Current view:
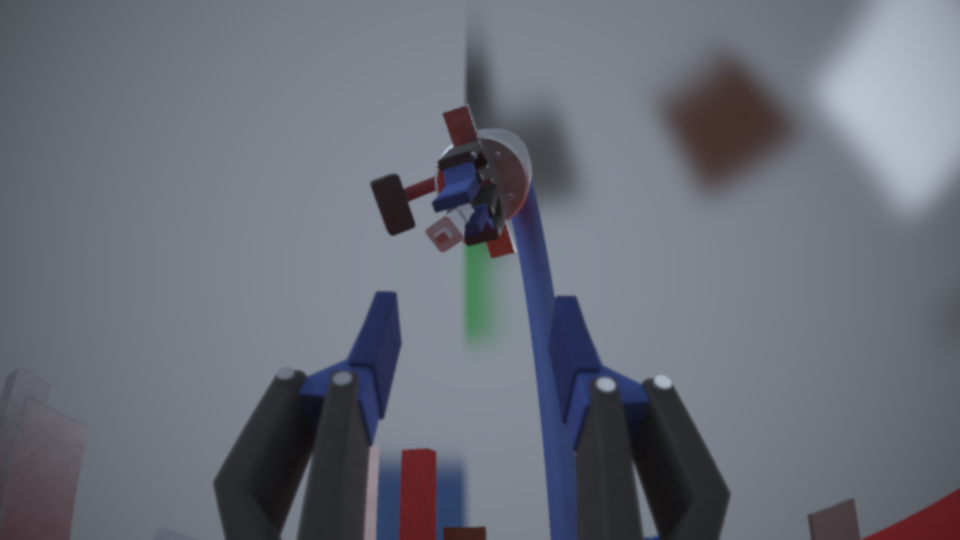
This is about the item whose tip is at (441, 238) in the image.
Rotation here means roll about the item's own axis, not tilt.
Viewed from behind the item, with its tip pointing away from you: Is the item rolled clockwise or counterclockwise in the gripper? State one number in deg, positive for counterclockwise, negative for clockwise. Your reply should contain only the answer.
-19

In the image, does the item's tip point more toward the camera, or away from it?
Toward

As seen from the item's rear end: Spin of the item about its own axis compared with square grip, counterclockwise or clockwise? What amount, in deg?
Clockwise, 19°

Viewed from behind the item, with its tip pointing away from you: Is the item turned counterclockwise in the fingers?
No
